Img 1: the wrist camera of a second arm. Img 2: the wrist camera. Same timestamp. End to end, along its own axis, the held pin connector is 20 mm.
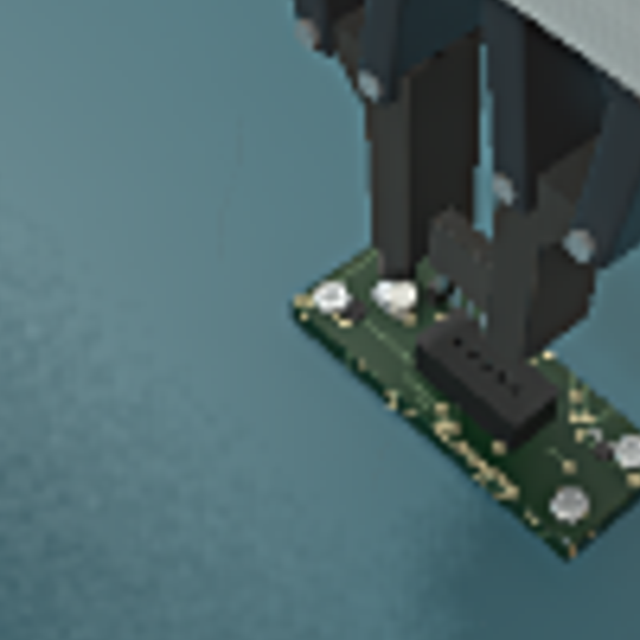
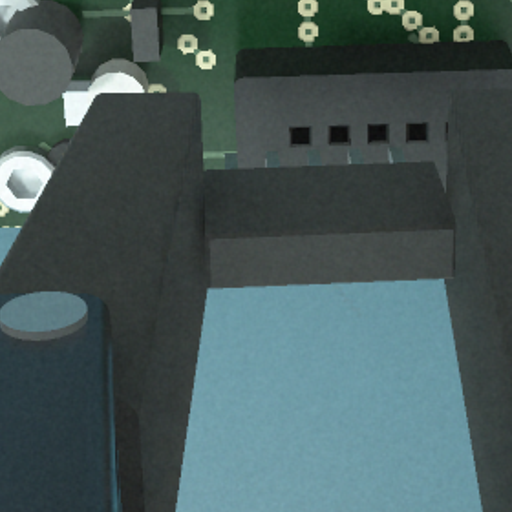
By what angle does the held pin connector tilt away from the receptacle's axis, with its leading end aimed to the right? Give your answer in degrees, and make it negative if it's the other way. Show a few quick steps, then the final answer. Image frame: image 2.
Leading end at (312, 155)
20 mm back along its center line: (332, 257)
If it were straight, that would be at (319, 256)
The difference has a component of 12.7 px to the right
At about 13.58 px/mm, that's 12.7 / 13.58 = 0.9 mm
Its tail end leans asin(0.9 / 20) = 3° that way, so its leading end points to the left
Answer: -3
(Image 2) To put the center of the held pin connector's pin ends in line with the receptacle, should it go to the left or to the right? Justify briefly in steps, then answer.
Leading end at (312, 155), receptacle at (378, 134)
Gap along the axis ≈ 7.6 mm
Pushed straight in, it lands at (311, 123)
Its miss has a component of 65.8 px to the left
Scale that way ≈ 11.16 px/mm
Offset = 65.8 / 11.16 = 5.9 mm
Answer: Right
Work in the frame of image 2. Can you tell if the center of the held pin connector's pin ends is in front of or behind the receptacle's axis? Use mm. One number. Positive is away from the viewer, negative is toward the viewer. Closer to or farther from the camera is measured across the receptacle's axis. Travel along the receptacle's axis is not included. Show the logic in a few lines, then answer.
Image 2: leading end at (312, 155), receptacle at (378, 134)
Image 1: leading end at (469, 314), receptacle at (486, 364)
Let g be the gap along the axis, d the offset away from image 2's camera, and s the offset to the right in image 2
s ≈ -5.9 mm
In image 2 it looks 0.9 mm out along the axis: 0.37 g + 0.93 d + 0.05 s = 0.9
In image 1 it looks 8.3 mm out along the axis: 0.59 g - 0.66 d - 0.46 s = 8.3
Solving: g = 7.5 mm, d = -1.7 mm
Answer: -1.7
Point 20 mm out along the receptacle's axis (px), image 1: (494, 294)
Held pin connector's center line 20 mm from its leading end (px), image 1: (480, 245)
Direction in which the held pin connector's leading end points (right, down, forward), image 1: [-0.05, 0.46, 0.89]
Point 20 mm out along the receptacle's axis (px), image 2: (393, 226)
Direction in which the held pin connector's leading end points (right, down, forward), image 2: [-0.06, -0.39, 0.92]
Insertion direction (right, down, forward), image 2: [-0.02, -0.39, 0.92]
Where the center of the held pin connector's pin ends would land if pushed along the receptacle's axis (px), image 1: (467, 340)
